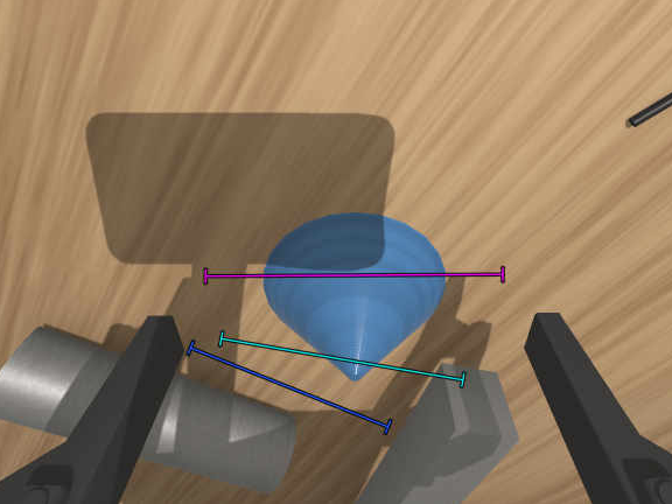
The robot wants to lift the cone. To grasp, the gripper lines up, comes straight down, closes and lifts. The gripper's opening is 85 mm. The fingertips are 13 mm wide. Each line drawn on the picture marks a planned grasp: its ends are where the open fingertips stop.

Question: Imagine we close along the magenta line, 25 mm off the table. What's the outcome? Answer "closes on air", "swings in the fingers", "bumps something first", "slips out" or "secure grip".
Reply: closes on air
